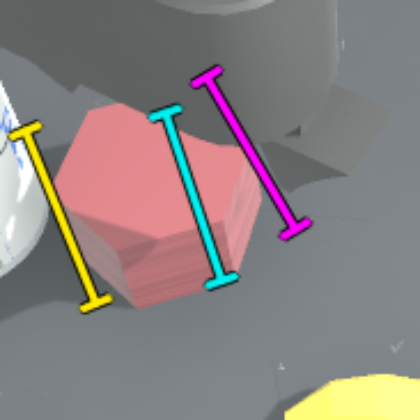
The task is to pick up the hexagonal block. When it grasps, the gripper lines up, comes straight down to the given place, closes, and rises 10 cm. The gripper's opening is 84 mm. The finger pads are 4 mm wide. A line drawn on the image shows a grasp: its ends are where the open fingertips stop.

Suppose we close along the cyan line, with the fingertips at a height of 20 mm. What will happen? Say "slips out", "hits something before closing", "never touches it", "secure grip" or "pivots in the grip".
secure grip
